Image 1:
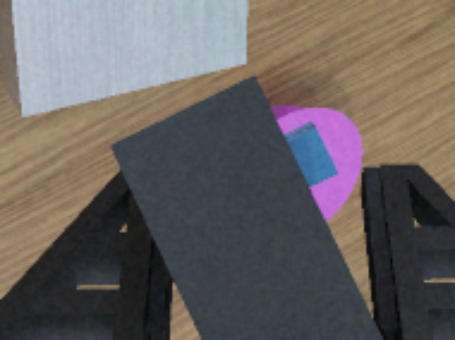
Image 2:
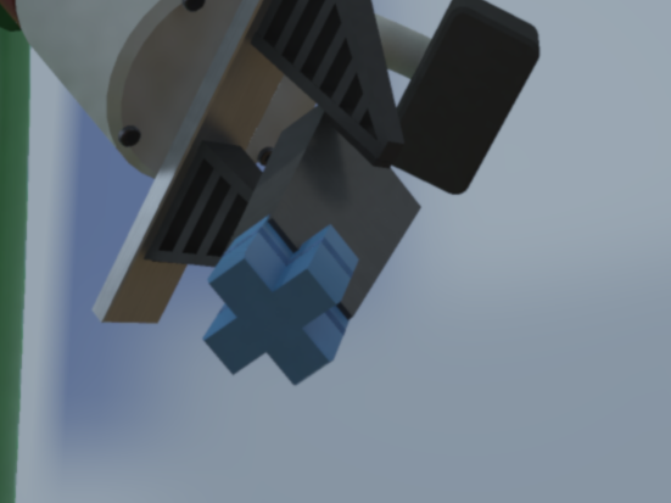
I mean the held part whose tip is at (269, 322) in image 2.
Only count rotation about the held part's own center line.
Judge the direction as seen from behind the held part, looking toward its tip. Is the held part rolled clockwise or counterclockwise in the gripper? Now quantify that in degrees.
24.8° counterclockwise
